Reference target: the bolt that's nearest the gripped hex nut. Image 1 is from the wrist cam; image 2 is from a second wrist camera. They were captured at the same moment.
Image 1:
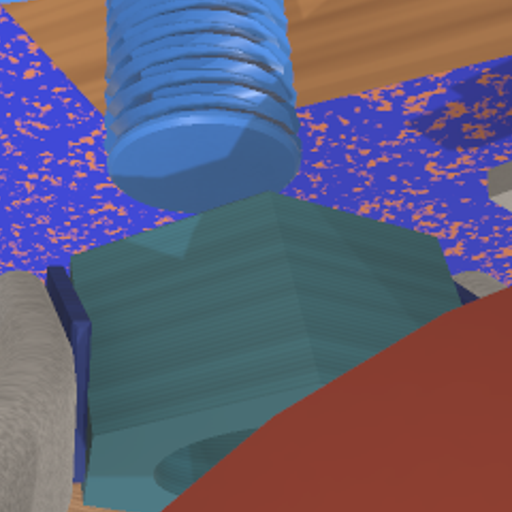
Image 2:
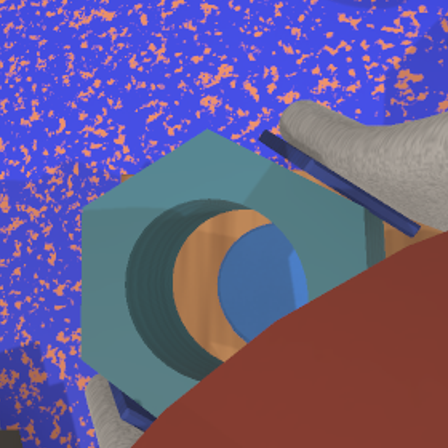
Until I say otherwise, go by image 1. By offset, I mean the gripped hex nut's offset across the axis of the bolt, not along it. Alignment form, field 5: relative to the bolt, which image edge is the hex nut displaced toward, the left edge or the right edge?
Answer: Right edge

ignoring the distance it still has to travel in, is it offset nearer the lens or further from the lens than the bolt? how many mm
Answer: further from the lens, 1.2 mm

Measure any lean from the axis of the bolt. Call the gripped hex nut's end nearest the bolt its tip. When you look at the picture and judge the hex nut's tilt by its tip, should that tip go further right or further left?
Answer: The tip should go further right.

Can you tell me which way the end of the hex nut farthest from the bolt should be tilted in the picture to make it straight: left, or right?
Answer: Left

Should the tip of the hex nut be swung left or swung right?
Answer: It should be swung right.

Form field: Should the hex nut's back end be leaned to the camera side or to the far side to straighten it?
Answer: The back end should be leaned 2° to the far side.

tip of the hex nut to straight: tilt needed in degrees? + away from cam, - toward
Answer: -2°

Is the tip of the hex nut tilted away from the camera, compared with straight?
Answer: Yes
